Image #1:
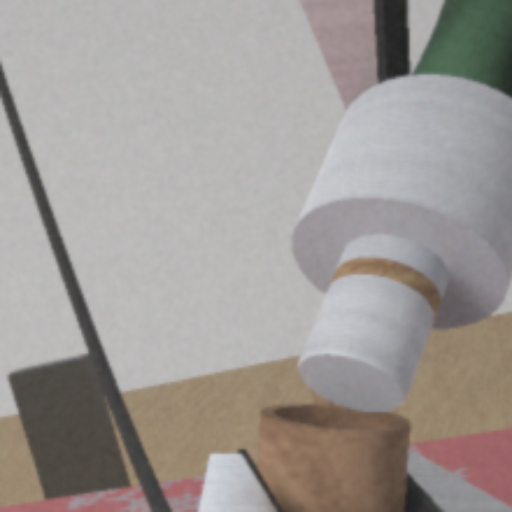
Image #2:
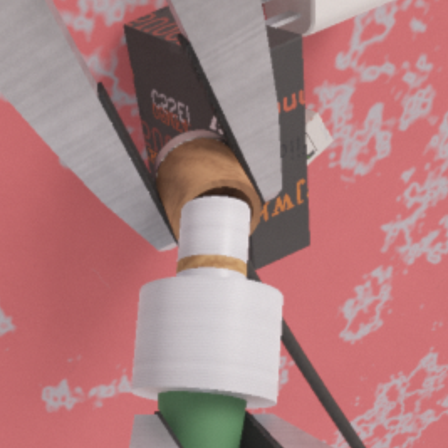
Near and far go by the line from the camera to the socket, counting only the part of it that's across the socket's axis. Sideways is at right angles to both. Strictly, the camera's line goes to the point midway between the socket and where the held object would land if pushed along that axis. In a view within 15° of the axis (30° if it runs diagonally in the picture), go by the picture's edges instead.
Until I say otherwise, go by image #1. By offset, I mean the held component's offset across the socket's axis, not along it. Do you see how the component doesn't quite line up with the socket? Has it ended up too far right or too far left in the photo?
It's ended up too far right.
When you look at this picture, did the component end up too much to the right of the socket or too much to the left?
right
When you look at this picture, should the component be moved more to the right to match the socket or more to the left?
left
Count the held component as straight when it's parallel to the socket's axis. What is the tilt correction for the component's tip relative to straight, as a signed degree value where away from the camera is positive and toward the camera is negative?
+37°
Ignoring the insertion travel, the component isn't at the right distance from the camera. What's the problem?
It's too close to the camera.
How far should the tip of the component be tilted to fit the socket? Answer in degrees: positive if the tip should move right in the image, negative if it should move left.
+14°
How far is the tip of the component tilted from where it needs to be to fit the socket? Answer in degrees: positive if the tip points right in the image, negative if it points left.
-14°
